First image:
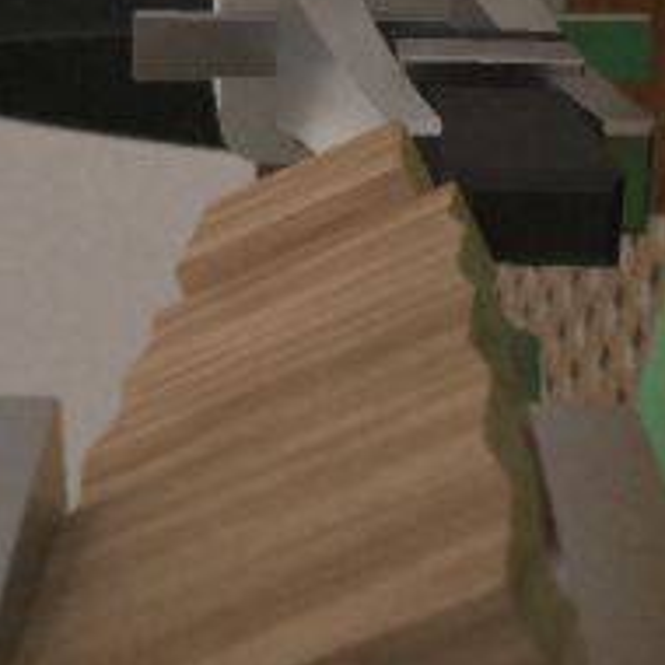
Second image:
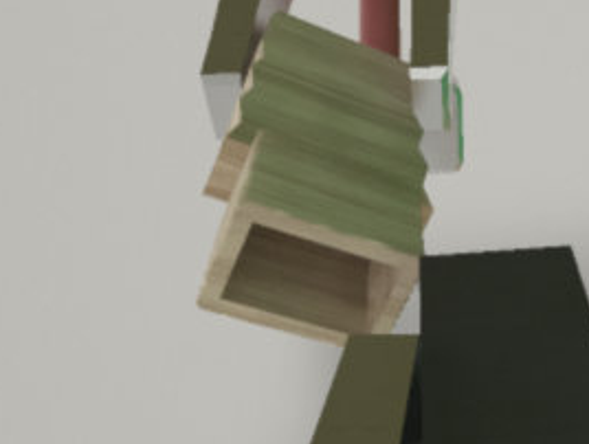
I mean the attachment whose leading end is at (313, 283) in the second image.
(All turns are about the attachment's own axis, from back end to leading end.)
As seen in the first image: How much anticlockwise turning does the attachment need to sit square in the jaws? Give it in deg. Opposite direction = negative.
-27
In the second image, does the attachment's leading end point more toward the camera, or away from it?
toward
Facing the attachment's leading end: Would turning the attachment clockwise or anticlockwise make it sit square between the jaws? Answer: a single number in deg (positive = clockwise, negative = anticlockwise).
-27
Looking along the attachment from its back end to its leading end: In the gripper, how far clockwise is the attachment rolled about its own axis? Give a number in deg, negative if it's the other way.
-27
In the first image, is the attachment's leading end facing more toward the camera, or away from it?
away
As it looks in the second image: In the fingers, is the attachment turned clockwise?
yes
